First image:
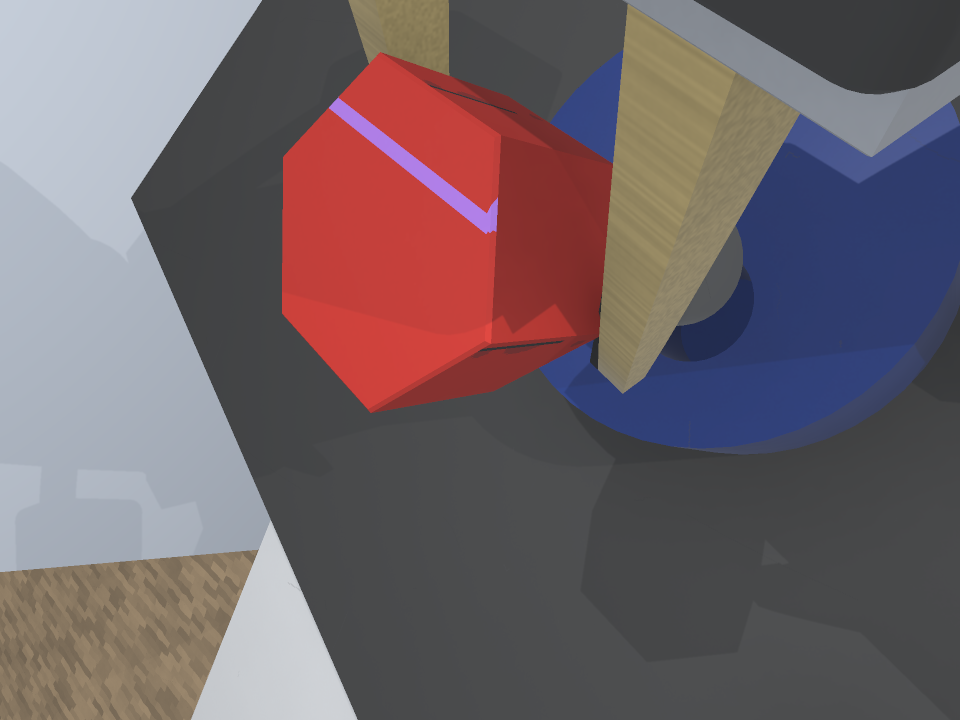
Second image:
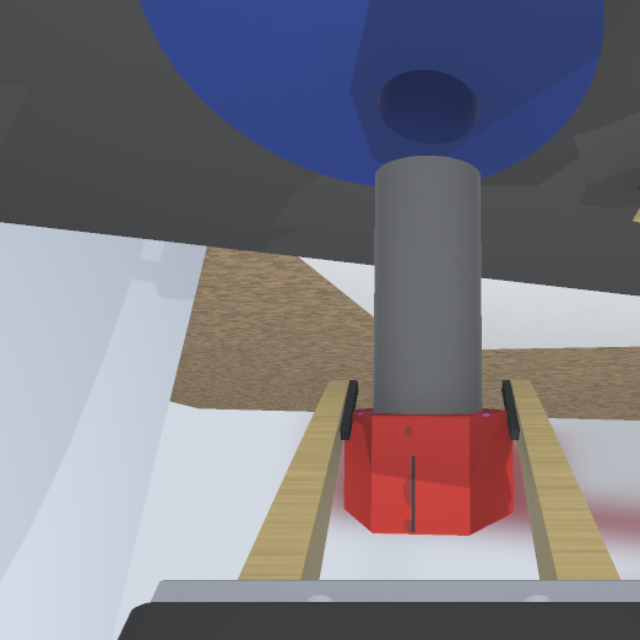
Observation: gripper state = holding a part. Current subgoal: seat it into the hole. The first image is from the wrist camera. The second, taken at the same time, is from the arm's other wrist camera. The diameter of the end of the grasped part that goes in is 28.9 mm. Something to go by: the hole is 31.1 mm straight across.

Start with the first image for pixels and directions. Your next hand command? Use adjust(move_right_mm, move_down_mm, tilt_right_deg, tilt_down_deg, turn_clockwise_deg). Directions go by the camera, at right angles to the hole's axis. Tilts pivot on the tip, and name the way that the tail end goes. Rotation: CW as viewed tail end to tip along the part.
adjust(-6.2, 2.5, 6, -12, 0)
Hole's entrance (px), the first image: (691, 302)
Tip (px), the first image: (678, 260)
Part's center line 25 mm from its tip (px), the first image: (624, 256)
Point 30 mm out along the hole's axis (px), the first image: (649, 274)
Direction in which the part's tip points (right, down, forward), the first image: [0.63, -0.07, 0.77]
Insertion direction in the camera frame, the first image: [0.56, 0.15, 0.82]
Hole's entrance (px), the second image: (428, 110)
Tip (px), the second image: (427, 178)
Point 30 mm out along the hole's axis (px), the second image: (419, 195)
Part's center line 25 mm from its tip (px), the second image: (427, 267)
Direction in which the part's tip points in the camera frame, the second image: [0.00, -1.00, 0.08]
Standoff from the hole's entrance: 28.3 mm
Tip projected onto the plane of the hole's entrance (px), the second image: (435, 95)
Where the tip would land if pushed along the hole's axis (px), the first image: (715, 289)

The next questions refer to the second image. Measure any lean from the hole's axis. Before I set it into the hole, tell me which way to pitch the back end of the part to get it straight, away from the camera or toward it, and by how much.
Toward the camera by 13°

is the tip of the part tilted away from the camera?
no
